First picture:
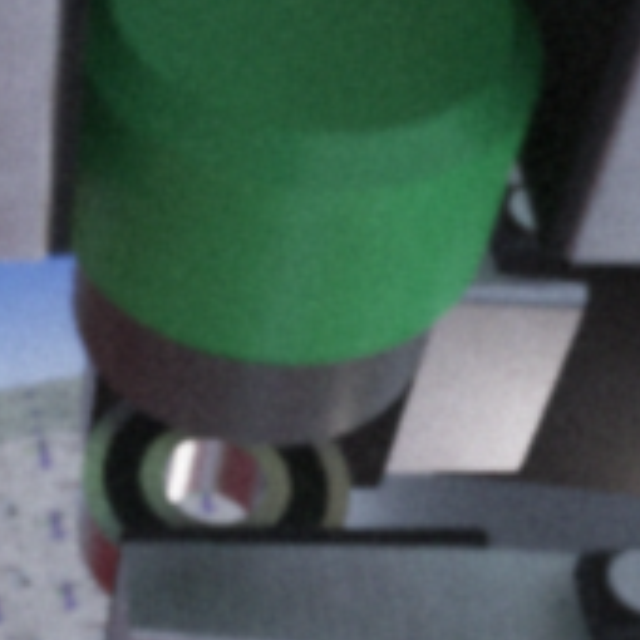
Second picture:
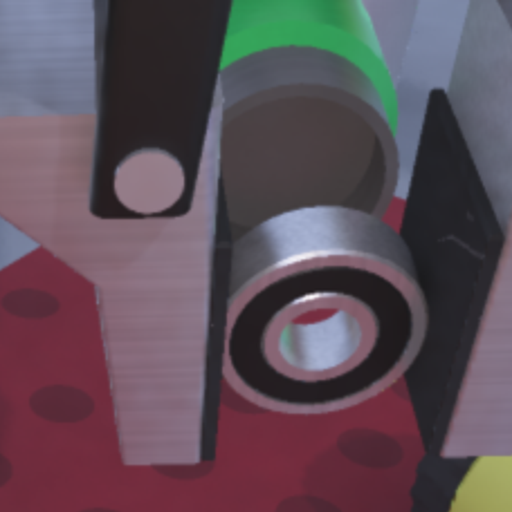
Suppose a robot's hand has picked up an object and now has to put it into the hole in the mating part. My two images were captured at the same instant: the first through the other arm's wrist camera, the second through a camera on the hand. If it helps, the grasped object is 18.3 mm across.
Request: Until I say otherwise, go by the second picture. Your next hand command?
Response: It's lined up and straight, so guide it straight in.
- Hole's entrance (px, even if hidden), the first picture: x=246, y=306
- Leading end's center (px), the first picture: x=215, y=480
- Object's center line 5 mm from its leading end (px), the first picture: x=206, y=522
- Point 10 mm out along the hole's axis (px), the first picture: x=225, y=408
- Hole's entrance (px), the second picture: x=288, y=185
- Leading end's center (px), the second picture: x=310, y=294
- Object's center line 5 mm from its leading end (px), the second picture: x=318, y=330
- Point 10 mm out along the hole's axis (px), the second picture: x=301, y=246
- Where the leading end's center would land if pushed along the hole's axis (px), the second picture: x=286, y=183
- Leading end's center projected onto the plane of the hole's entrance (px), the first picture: x=251, y=308
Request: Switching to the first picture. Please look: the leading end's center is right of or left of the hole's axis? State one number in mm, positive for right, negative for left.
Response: +0.3
